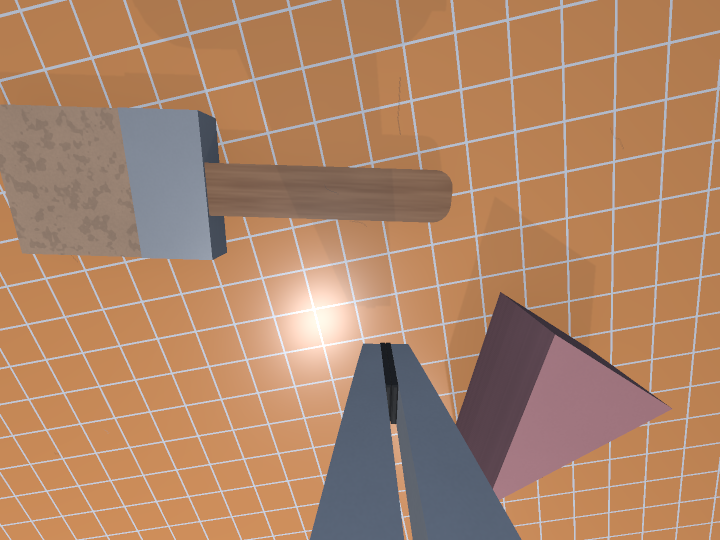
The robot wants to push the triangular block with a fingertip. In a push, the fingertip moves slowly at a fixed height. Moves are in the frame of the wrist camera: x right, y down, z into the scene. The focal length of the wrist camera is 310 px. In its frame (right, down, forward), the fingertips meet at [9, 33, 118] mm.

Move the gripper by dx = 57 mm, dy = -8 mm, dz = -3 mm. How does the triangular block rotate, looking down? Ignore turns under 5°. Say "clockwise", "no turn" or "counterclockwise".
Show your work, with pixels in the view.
The push goes from [384, 358] to [537, 337].
In the view, it goes mostly right.
The center of mass is at [536, 385].
The push's line passes above the center of mass.
Pushing right, above the center of mass, turns it clockwise.
Answer: clockwise
